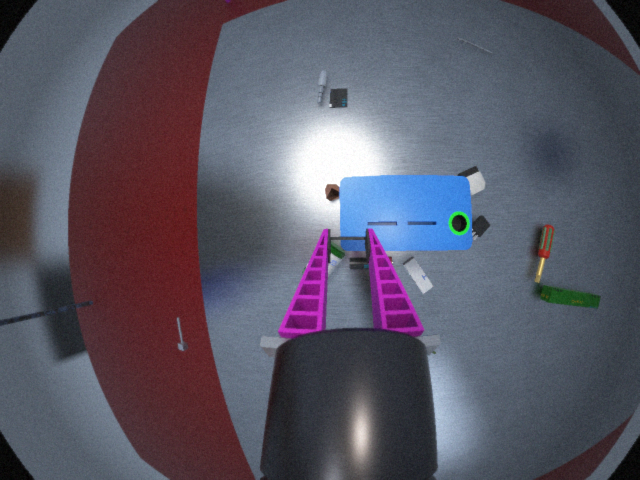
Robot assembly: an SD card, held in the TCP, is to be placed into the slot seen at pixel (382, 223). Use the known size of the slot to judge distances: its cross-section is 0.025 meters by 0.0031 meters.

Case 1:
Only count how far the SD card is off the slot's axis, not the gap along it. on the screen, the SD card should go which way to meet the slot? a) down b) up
b

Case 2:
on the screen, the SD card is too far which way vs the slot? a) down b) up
a

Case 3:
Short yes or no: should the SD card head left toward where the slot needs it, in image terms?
No
